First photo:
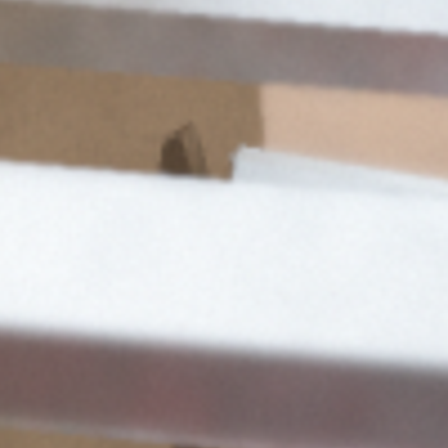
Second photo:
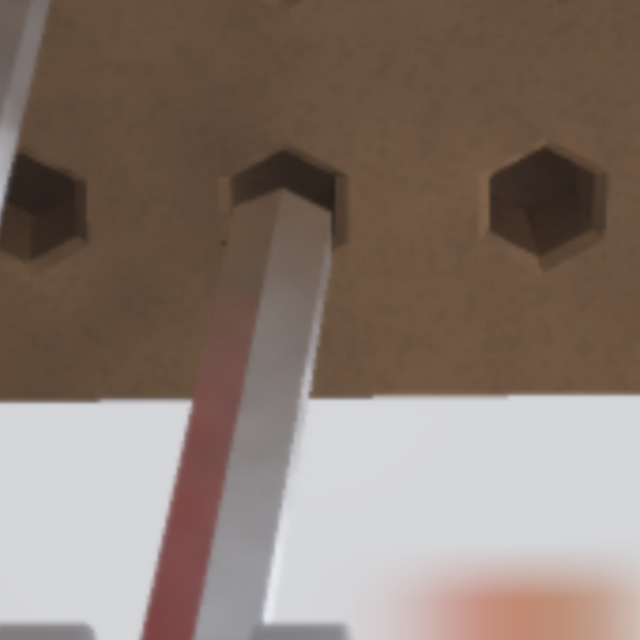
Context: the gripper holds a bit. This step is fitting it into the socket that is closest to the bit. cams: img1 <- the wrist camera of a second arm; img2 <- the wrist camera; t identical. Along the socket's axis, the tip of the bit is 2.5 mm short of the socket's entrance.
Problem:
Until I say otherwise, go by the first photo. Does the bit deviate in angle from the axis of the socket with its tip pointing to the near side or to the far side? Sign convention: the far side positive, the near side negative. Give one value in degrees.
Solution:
-18

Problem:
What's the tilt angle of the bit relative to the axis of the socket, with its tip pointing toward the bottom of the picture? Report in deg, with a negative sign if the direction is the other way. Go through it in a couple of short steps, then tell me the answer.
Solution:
Tip at (224, 203)
10 mm back along its center line: (398, 232)
If it were straight, that would be at (391, 218)
The difference has a component of 13.9 px toward the bottom of the picture
At about 17.66 px/mm, that's 13.9 / 17.66 = 0.8 mm
Its tail end leans asin(0.8 / 10) = 5° that way, so its tip points toward the top of the picture
So: -5

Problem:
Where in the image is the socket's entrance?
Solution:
(182, 200)

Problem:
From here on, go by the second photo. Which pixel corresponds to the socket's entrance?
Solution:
(283, 210)

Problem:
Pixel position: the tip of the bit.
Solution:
(284, 227)

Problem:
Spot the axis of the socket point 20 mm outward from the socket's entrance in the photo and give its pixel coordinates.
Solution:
(290, 348)

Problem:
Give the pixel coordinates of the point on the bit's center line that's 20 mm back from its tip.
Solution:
(241, 450)

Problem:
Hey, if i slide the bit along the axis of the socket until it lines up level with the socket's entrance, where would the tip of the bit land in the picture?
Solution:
(283, 212)

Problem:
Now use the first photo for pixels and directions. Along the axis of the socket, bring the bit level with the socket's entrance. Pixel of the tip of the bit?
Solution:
(183, 200)
